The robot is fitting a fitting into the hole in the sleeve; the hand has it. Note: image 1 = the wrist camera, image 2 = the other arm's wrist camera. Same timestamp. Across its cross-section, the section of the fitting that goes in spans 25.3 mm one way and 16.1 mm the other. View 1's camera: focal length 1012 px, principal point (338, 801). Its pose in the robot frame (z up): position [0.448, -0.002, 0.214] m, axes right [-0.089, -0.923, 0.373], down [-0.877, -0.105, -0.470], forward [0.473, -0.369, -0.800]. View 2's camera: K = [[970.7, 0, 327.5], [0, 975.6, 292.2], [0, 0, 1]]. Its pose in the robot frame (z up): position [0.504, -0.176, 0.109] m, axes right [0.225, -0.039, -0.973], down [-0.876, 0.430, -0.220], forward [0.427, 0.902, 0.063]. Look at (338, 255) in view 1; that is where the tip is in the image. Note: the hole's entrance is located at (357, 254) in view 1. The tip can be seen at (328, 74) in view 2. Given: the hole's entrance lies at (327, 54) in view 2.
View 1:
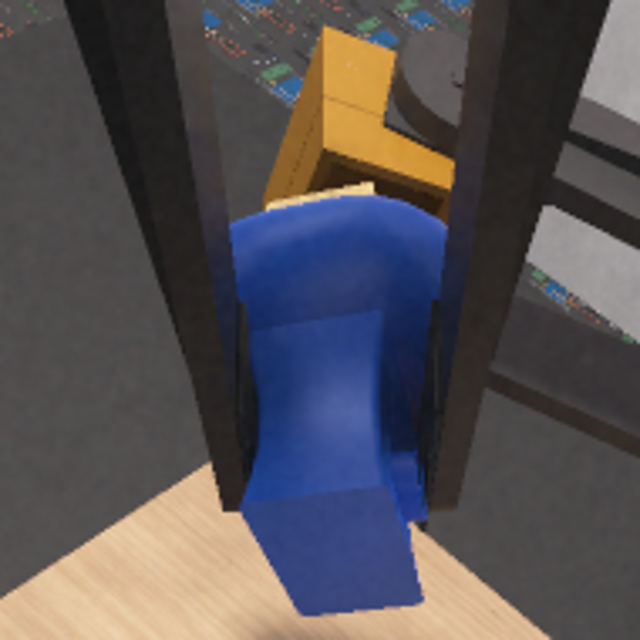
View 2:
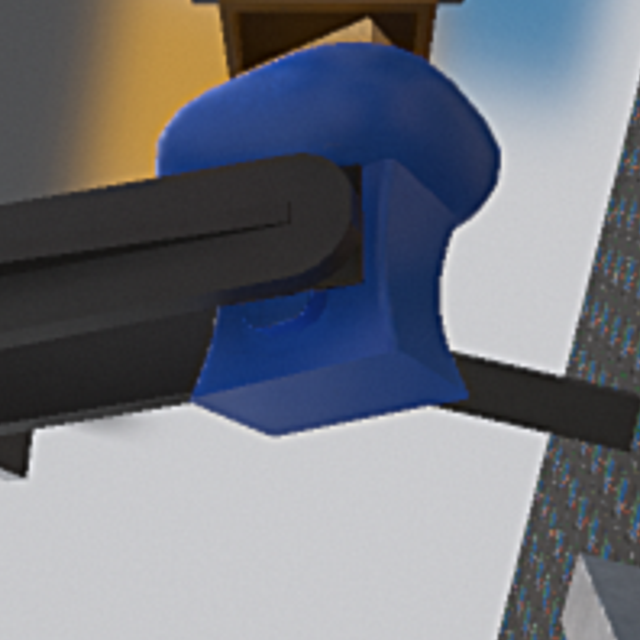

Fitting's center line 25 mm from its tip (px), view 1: (338, 389)
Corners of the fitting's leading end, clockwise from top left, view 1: (270, 202), (371, 182), (398, 303), (310, 318)
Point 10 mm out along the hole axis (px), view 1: (357, 306)
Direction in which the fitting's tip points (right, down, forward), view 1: [0.00, -0.96, 0.28]
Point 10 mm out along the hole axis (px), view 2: (327, 107)
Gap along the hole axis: 1.3 mm
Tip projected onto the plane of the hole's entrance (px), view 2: (328, 67)
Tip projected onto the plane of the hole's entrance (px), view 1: (338, 249)
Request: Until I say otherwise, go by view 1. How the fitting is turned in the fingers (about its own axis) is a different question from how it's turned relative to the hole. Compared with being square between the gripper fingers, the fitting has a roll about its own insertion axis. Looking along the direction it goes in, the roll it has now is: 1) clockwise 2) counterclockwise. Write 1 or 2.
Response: 2
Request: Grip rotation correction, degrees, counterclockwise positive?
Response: -13°
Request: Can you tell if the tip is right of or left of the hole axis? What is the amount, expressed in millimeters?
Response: 3.0 mm left
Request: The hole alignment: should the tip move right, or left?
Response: Right
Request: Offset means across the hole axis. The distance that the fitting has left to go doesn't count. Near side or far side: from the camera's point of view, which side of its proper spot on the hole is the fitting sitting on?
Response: Near side
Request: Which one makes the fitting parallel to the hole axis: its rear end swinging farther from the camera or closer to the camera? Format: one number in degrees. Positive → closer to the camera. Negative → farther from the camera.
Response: 0
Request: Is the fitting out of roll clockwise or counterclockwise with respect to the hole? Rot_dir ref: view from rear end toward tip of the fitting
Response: Counterclockwise
